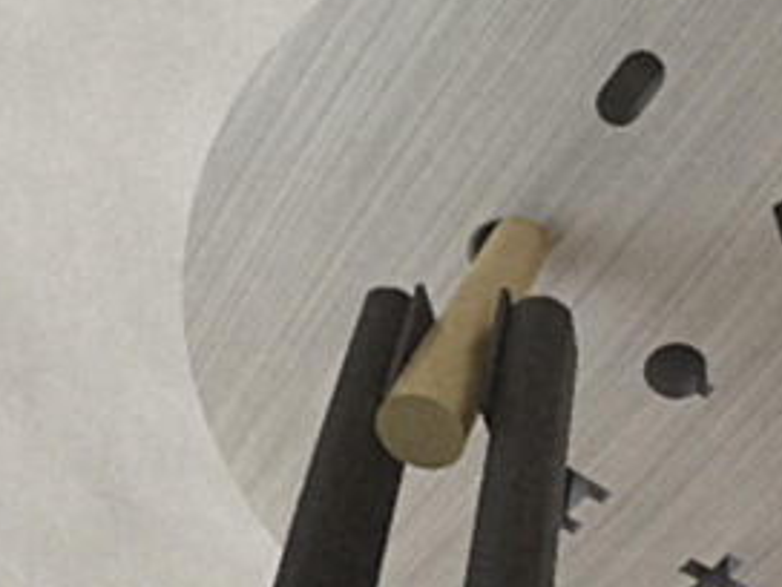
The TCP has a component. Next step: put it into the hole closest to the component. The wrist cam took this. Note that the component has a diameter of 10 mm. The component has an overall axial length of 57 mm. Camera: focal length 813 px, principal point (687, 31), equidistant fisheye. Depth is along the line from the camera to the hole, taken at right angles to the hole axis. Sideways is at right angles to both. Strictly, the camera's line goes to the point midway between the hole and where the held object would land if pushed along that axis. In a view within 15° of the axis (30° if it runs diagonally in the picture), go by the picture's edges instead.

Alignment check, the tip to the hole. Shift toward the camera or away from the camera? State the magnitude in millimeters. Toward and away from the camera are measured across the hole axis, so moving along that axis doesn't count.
3.3 mm away

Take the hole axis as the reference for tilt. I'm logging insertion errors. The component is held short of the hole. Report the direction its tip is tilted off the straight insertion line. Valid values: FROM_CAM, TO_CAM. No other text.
TO_CAM

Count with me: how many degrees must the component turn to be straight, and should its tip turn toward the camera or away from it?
3 degrees, away from the camera.
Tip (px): (520, 243)
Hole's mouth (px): (505, 254)
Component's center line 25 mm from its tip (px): (486, 306)
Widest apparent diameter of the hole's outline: 70 px
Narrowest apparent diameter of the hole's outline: 63 px
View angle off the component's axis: 24°
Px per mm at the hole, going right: 5.8
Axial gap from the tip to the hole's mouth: 0.4 mm
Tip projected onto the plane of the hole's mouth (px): (520, 243)
